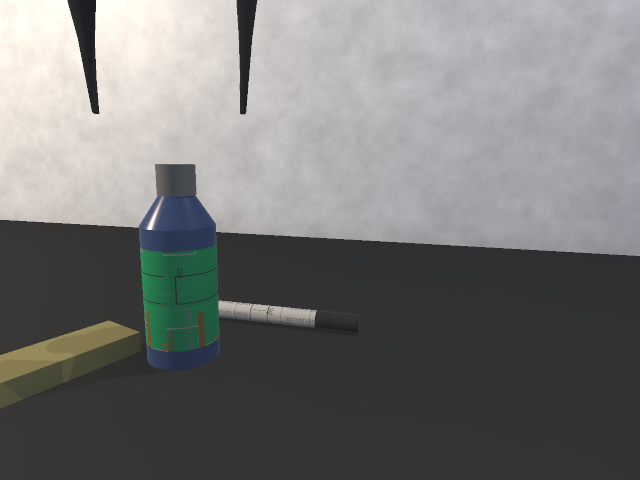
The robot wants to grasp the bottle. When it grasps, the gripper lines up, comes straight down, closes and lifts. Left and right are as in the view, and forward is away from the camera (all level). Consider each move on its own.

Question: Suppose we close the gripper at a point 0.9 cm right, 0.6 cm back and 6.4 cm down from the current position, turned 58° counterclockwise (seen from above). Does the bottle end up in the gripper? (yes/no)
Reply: no

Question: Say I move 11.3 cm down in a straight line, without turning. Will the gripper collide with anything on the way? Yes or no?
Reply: No

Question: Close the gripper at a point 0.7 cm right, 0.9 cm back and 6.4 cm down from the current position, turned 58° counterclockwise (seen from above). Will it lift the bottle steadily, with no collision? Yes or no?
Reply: No

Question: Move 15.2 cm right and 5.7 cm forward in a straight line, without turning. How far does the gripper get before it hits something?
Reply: All the way

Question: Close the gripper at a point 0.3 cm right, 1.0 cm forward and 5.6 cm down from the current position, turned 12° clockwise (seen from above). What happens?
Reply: It's held firmly, and lifts cleanly.

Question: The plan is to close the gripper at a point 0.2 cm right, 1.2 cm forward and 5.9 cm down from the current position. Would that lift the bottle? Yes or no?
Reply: Yes
